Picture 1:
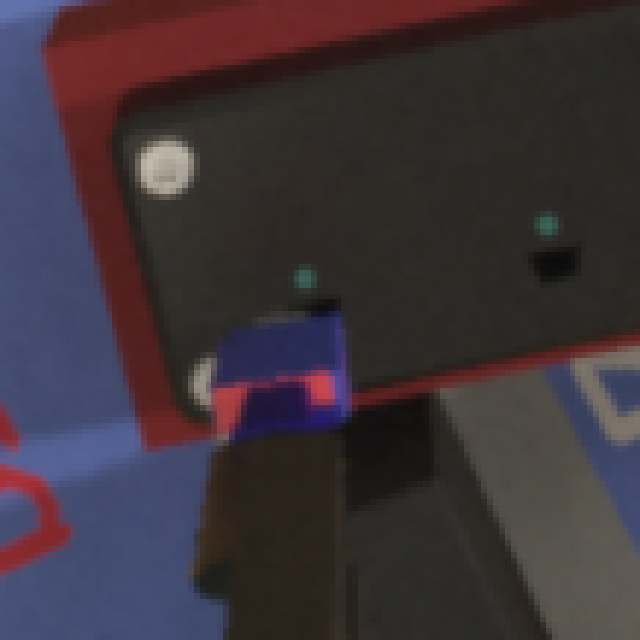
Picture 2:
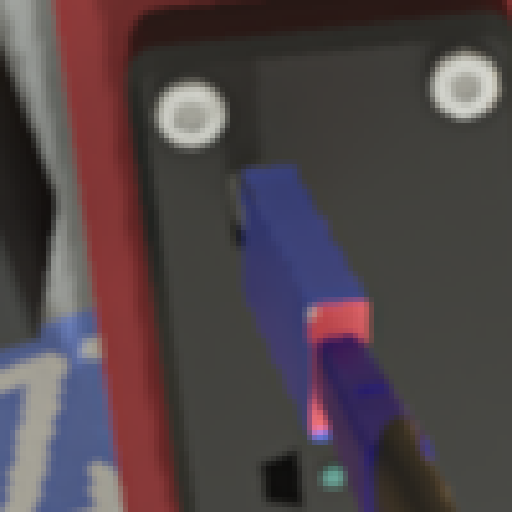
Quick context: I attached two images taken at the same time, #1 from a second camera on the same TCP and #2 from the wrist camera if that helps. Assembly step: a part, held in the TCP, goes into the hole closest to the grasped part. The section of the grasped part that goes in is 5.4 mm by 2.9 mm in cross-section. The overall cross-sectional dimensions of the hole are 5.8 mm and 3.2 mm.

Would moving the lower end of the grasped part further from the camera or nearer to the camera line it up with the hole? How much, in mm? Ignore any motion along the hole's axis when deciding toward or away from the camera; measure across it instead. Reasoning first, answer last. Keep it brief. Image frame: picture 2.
Picture 2: tip at [247, 190], hole at [251, 223]
Picture 1: tip at [283, 327], hole at [314, 319]
Let g be the gap along the axis, d the offset away from picture 2's camera, and s the offset to the right in picture 2
s ≈ -0.3 mm
In picture 2 it looks -2.9 mm out along the axis: 0.38 g + 0.92 d = -2.9
In picture 1 it looks 0.8 mm out along the axis: 0.36 g - 0.13 d - 0.92 s = 0.8
Solving: g = 0.3 mm, d = -3.3 mm
Final answer: 3.3 mm further
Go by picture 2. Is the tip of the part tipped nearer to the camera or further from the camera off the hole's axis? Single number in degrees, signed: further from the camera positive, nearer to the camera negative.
-2
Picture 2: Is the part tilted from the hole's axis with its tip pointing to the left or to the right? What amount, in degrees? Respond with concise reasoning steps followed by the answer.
Tip at [247, 190]
50 mm back along its center line: [386, 463]
If it were straight, that would be at [256, 457]
The difference has a component of 130.1 px to the right
At about 14.36 px/mm, that's 130.1 / 14.36 = 9.1 mm
Its rear end leans asin(9.1 / 50) = 10° that way, so its tip points to the left
Final answer: 10 degrees left
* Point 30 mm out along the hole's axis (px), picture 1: [315, 440]
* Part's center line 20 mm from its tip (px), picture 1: [281, 367]
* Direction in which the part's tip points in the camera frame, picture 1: [0.00, 0.00, 1.00]
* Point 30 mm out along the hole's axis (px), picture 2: [257, 372]
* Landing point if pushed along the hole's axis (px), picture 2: [247, 188]
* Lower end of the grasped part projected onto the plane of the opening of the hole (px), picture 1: [283, 326]
